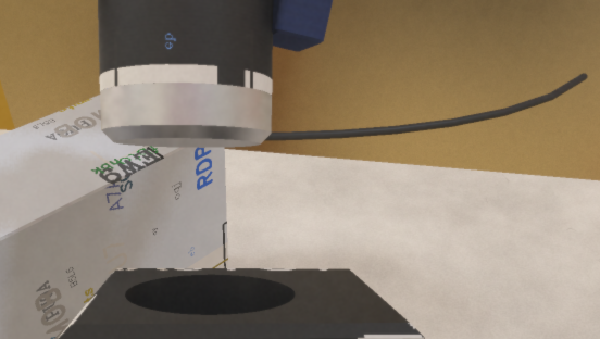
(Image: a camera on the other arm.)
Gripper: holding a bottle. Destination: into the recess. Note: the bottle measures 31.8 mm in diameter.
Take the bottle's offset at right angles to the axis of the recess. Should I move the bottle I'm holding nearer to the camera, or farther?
I should move it farther.
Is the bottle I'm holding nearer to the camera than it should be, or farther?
It's nearer than it should be.
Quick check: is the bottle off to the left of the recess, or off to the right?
It's off to the left.
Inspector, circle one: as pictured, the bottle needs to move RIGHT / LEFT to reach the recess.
Right
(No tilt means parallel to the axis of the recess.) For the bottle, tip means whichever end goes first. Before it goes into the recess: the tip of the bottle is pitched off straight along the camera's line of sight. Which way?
Toward the lens
